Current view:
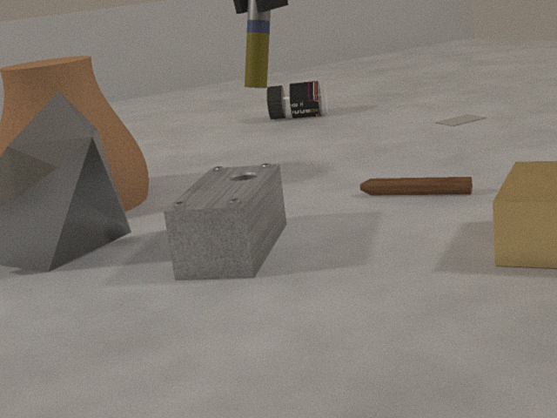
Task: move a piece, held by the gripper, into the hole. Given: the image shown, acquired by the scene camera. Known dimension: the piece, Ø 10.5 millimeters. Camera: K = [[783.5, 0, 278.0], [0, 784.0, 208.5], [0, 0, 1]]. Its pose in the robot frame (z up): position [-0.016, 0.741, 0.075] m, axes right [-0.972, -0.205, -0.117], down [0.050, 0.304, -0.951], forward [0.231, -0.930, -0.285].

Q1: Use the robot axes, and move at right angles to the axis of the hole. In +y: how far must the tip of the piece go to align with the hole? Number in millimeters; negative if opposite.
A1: 8
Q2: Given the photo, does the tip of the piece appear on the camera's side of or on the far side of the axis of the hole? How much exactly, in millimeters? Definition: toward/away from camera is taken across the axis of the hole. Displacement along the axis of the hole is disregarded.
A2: far side, 6 mm
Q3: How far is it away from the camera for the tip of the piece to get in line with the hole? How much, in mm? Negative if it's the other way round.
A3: -6
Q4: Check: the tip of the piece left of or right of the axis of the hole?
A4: right
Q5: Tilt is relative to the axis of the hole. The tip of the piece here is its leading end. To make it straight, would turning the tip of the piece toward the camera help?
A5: No
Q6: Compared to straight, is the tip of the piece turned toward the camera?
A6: Yes
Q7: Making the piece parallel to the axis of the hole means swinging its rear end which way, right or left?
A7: left
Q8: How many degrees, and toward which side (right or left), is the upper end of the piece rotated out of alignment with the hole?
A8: 10° to the right
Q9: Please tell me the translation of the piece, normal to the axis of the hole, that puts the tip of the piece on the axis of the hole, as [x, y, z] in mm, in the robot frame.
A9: [8.8, 8.3, 0.0]
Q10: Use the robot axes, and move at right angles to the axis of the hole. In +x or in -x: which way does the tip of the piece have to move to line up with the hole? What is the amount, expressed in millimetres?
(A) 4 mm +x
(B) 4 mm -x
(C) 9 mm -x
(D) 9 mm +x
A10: D
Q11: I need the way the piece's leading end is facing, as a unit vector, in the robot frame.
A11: [0.13, 0.19, -0.97]
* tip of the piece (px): [255, 87]
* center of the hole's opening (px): [243, 176]
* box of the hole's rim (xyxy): [230, 172, 257, 180]
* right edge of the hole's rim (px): [257, 174]
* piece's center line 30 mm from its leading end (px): [258, 21]
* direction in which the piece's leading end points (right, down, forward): [-0.05, 0.99, 0.13]
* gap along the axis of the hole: 39 mm
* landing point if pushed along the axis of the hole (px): [265, 170]
